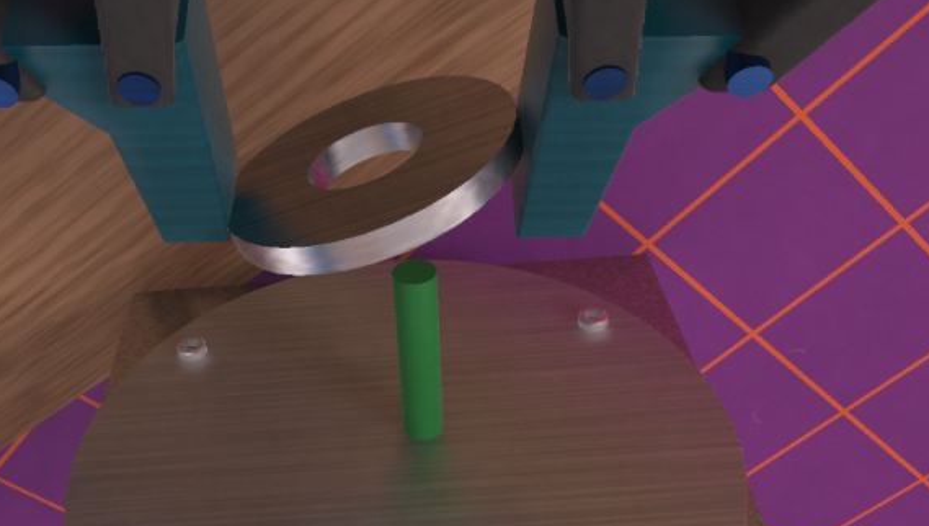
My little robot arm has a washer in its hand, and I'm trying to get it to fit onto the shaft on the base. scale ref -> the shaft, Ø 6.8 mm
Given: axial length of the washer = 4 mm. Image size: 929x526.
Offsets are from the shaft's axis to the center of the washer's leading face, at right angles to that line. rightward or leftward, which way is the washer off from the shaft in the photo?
leftward
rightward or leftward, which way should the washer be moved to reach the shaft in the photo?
rightward
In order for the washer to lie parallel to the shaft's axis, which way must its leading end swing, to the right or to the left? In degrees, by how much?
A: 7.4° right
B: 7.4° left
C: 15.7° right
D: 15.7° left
D
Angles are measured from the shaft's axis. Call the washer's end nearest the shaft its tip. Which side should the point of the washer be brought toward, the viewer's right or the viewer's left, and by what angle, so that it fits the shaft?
The viewer's left, 15.7°
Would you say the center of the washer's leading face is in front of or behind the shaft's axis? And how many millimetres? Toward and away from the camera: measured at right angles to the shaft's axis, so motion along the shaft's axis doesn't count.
2.3 mm in front
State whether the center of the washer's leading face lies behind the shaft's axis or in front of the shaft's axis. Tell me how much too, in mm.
2.3 mm in front
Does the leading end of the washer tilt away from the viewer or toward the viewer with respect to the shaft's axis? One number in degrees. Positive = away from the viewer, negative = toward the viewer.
-1.4
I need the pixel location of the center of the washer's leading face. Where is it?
(375, 182)
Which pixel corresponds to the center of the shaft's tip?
(414, 271)
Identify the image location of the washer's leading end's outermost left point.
(237, 229)
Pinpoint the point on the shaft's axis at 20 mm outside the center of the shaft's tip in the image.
(407, 149)
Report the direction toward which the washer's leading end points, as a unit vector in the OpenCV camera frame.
[0.34, 0.73, 0.59]
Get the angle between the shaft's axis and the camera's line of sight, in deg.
56.2
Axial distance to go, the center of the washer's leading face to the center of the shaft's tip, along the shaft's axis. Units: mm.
16.5 mm
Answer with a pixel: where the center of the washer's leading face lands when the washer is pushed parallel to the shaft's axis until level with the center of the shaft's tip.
(383, 282)
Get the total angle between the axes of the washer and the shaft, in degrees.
15.8
